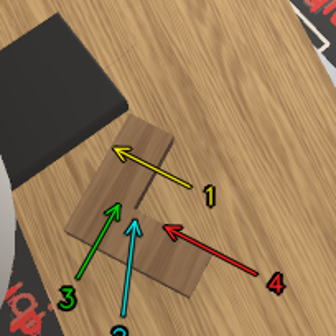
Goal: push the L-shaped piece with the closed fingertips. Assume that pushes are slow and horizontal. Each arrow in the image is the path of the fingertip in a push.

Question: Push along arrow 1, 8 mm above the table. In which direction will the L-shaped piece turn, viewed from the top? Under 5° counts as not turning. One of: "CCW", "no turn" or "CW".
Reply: CCW
